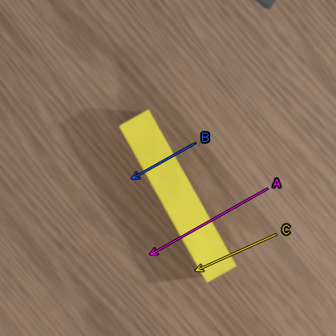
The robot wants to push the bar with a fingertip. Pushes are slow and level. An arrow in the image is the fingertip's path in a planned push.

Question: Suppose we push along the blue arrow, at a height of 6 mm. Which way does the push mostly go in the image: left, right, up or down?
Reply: left

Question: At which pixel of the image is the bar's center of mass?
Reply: (176, 195)

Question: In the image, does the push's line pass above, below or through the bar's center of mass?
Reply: Above it

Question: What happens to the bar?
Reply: It slides, and turns counterclockwise by about 35° (seen from above).
